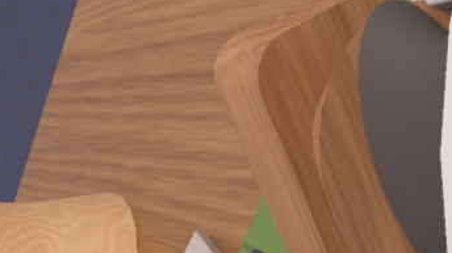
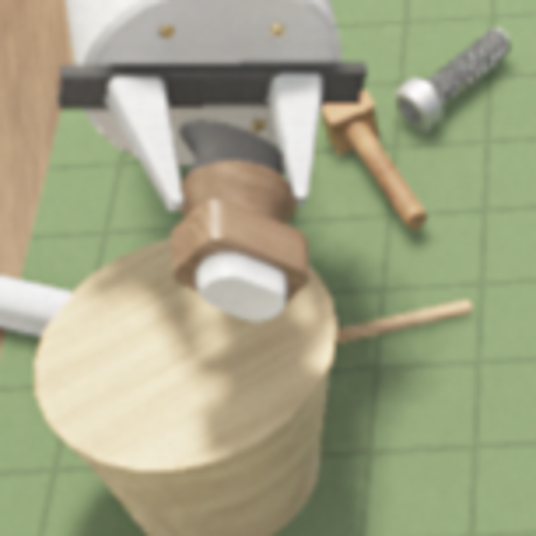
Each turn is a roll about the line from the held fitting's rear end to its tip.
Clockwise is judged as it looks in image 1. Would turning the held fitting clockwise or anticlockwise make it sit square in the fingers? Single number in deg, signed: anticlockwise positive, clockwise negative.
-28
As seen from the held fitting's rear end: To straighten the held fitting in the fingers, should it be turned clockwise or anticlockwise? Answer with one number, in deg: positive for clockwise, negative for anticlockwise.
28
